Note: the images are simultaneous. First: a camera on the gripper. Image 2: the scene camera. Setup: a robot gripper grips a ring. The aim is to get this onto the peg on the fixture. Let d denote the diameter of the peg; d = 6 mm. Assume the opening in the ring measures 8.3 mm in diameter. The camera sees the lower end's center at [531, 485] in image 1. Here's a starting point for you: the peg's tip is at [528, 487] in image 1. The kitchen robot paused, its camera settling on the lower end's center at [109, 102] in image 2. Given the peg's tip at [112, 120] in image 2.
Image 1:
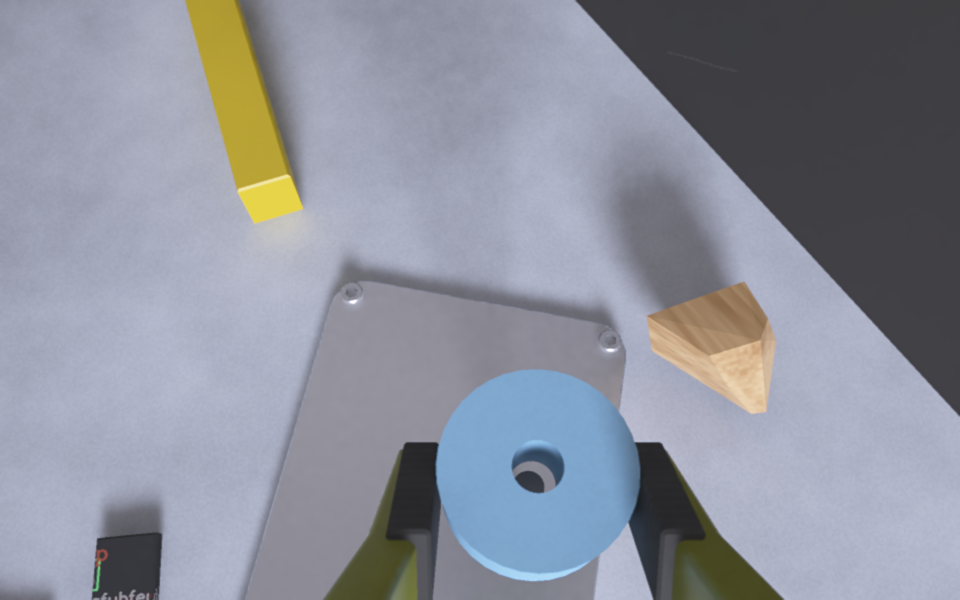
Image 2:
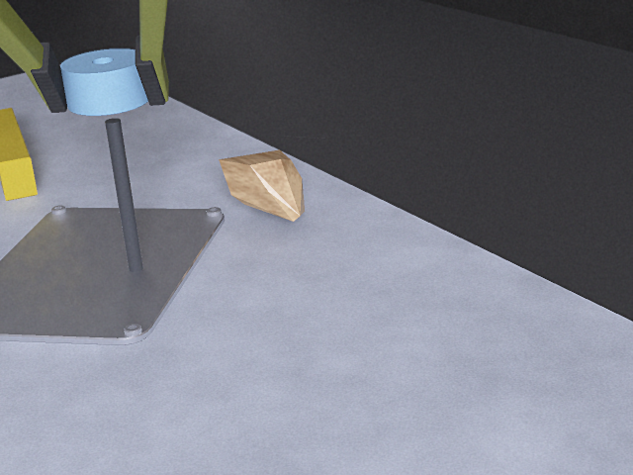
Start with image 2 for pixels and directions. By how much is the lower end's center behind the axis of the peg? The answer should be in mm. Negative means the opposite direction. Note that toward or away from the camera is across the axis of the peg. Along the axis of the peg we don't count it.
-1.0

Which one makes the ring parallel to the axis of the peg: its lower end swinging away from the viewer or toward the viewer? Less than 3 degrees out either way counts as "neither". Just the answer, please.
neither

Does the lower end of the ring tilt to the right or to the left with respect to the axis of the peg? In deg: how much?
0 degrees
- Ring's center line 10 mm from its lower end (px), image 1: [535, 474]
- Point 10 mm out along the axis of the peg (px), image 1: [531, 476]
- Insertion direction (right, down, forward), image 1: [0.00, 0.39, 0.92]
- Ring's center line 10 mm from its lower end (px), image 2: [105, 77]
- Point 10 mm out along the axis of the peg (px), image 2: [108, 95]
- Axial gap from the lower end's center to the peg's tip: 7.9 mm
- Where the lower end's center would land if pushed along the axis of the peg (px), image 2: [112, 121]
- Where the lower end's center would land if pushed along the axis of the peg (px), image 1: [529, 492]
